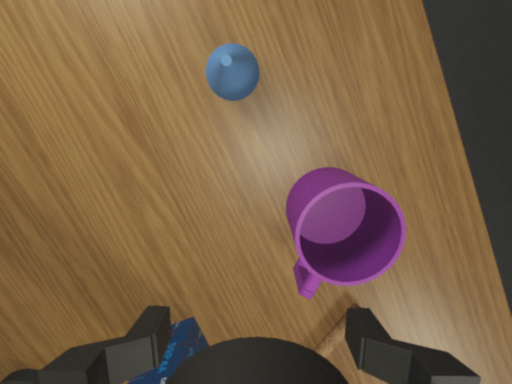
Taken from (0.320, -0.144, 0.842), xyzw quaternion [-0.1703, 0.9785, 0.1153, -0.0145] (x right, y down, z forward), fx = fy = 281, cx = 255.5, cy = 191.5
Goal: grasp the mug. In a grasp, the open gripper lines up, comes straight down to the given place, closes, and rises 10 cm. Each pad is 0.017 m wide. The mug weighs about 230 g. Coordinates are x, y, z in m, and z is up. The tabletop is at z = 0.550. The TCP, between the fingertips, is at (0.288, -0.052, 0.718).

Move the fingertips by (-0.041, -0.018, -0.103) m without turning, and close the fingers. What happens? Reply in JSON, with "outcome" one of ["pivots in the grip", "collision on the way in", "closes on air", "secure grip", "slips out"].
{"outcome": "secure grip"}

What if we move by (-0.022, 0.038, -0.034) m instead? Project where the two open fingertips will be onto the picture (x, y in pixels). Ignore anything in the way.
(202, 342) and (337, 344)

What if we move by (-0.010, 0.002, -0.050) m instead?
(206, 278) and (335, 279)

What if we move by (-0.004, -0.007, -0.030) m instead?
(195, 280) and (341, 281)
